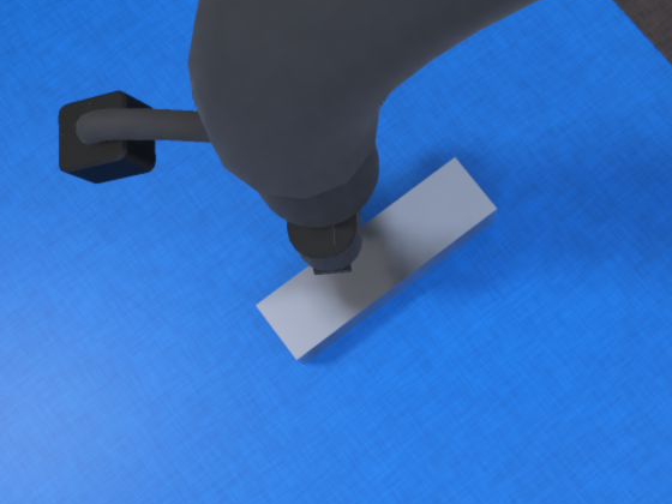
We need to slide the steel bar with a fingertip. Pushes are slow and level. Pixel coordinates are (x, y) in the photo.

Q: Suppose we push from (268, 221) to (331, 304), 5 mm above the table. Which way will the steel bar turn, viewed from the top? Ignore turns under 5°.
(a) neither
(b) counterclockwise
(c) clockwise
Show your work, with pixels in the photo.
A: In the photo, it goes mostly down.
The center of mass is at (379, 261).
The push's line passes left of the center of mass.
Pushing down, left of the center of mass, turns it counterclockwise.
Answer: b
